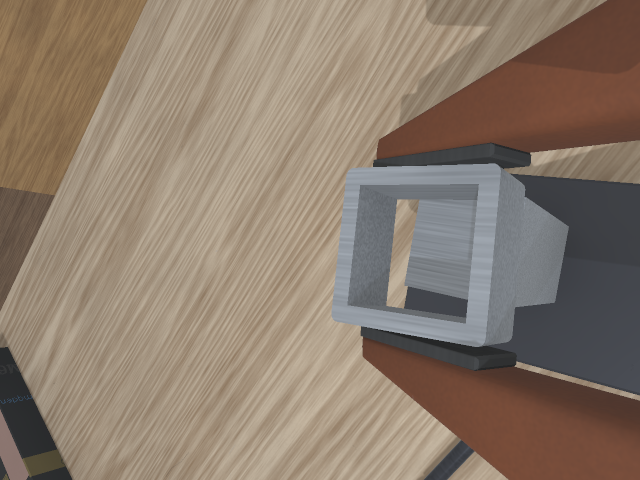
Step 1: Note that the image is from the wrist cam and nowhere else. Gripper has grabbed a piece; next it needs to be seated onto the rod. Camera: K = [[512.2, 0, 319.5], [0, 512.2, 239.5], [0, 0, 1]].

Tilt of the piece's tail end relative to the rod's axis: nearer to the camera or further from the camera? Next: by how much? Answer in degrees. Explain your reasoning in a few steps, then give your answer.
Leading end at [442, 256]
10 mm back along its center line: [421, 251]
If it were straight, that would be at [423, 253]
The difference has a component of 2.2 px further from the camera
At about 4.97 px/mm, that's 2.2 / 4.97 = 0.4 mm
Its tail end leans asin(0.4 / 10) = 2° that way, so its leading end points nearer to the camera
=> further, 2°
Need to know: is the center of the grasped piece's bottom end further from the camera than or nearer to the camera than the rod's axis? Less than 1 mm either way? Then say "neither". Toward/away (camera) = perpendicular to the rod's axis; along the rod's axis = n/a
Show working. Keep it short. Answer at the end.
Leading end at [442, 256], rod at [461, 244]
Gap along the axis ≈ 5.0 mm
Pushed straight on, it lands at [450, 257]
Its miss has a component of 7.9 px further from the camera
Scale that way ≈ 4.6 px/mm
Offset = 7.9 / 4.6 = 1.7 mm
=> further
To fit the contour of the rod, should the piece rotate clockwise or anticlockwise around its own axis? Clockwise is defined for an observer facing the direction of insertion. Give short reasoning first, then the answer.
Across its leading end, its midline runs from [435, 330] to [449, 183]
Matched to the rod, that would run from [428, 329] to [456, 183]
So it's rolled about 5° anticlockwise
=> clockwise
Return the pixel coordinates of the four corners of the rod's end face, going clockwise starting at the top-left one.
[421, 186], [526, 197], [506, 308], [404, 285]
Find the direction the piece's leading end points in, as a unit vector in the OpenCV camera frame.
[0.58, 0.11, 0.80]
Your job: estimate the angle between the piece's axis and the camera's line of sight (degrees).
23°
